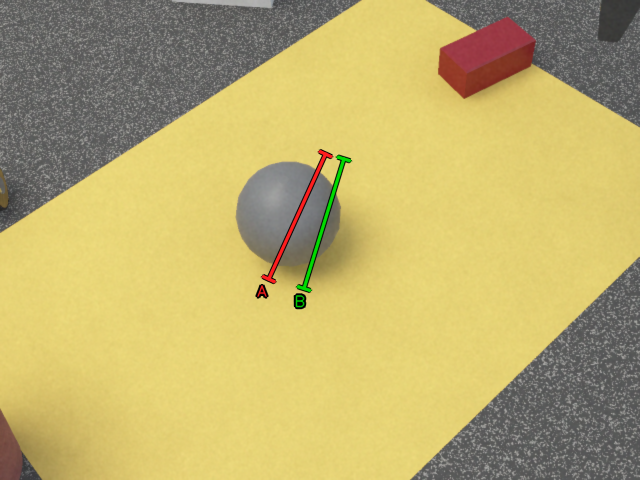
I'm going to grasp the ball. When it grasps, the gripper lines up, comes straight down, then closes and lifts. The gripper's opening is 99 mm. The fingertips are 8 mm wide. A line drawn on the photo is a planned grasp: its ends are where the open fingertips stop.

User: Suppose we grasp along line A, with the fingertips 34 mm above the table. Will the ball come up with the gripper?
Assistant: Yes.
